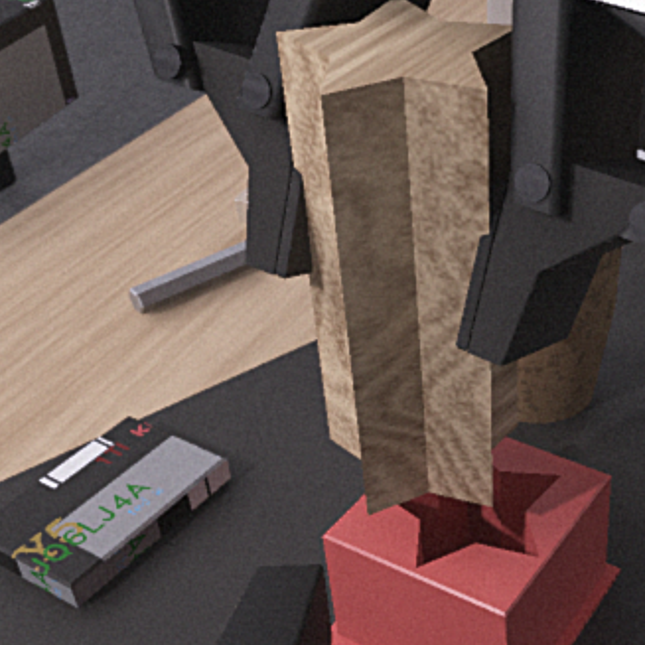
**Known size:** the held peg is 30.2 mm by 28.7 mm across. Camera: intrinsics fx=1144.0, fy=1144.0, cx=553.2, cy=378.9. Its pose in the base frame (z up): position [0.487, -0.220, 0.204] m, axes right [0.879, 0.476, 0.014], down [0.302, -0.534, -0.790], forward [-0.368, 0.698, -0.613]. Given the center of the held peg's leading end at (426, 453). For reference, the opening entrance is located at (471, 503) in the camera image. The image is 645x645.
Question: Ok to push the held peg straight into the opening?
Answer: Not yet. Move the held peg 6.7 mm right and 3.9 mm to the near side. Then guide it straight in.

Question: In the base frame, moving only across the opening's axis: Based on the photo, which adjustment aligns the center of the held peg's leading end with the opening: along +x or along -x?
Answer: +x

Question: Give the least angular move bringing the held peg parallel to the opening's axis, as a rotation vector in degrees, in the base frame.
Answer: [-1, -2, 0]

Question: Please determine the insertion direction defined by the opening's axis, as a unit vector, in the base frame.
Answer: [0.00, 0.00, -1.00]

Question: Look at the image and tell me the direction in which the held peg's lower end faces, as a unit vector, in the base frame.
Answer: [-0.03, 0.02, -1.00]

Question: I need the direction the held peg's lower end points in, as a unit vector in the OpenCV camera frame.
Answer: [-0.03, 0.77, 0.64]

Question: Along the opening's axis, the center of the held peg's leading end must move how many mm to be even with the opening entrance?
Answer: 8.0 mm

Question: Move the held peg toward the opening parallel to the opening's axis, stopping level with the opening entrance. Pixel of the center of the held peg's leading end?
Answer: (429, 489)

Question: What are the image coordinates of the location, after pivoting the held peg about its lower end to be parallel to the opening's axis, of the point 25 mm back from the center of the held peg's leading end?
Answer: (417, 324)
